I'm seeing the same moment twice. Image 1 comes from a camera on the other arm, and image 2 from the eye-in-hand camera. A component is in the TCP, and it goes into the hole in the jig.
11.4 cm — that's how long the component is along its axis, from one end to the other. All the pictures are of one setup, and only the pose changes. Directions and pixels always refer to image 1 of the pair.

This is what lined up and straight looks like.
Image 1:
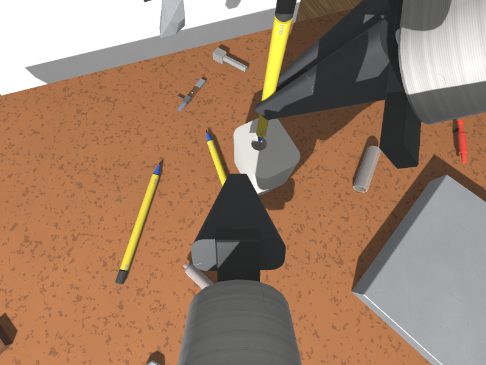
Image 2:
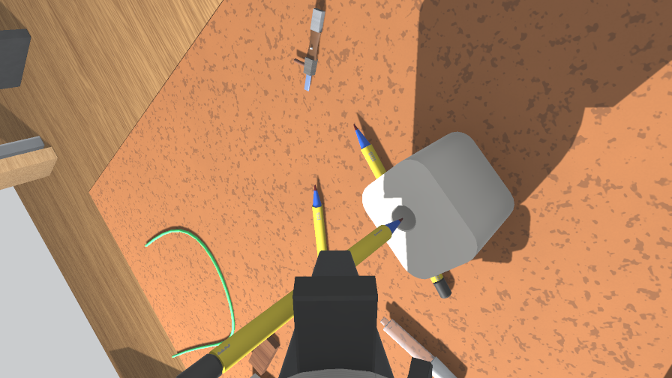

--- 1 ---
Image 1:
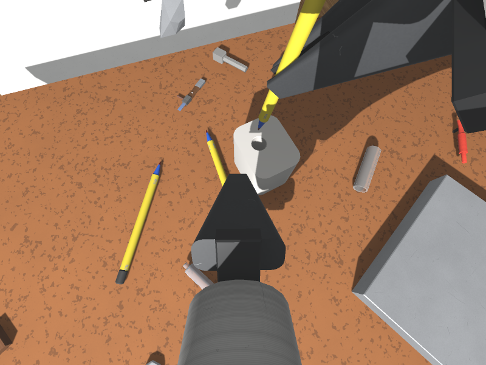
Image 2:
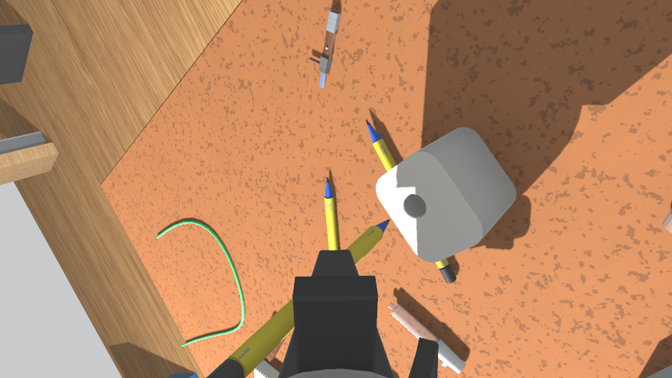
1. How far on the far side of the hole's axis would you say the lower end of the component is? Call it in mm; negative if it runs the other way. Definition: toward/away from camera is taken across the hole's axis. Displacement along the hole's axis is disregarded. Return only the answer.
0.3
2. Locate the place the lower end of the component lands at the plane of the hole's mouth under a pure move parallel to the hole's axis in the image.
(256, 142)
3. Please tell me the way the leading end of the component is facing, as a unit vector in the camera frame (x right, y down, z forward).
[-0.16, 0.32, 0.93]

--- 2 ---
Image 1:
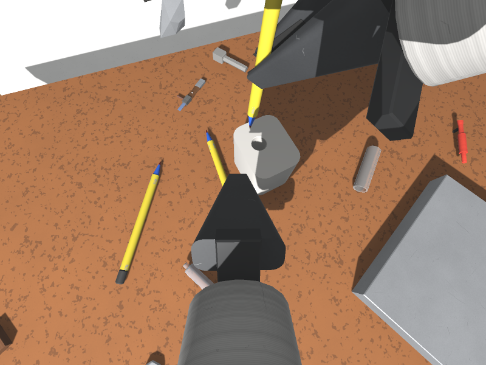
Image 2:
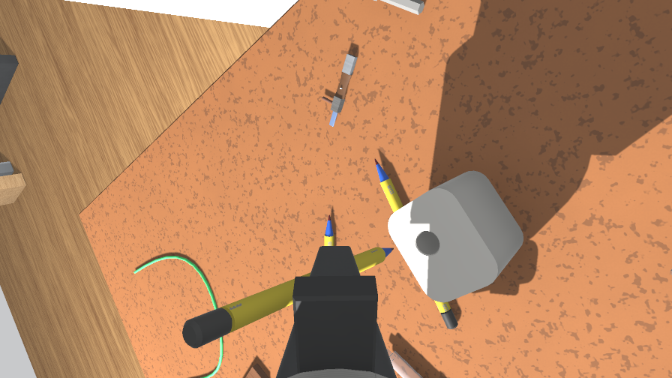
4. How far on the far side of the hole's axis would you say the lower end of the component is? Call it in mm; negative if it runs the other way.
1.5
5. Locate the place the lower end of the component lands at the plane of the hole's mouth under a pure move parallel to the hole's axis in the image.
(248, 140)
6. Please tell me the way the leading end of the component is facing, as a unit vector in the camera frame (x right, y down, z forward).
[-0.08, 0.44, 0.89]
